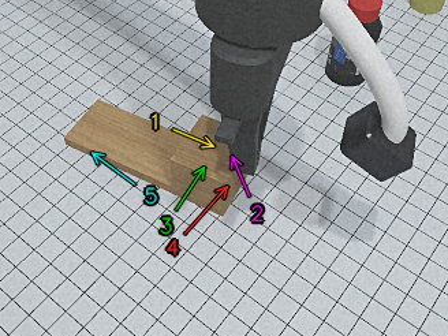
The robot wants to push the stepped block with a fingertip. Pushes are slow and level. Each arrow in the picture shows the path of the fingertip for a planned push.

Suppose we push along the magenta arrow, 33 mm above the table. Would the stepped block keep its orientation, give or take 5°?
No
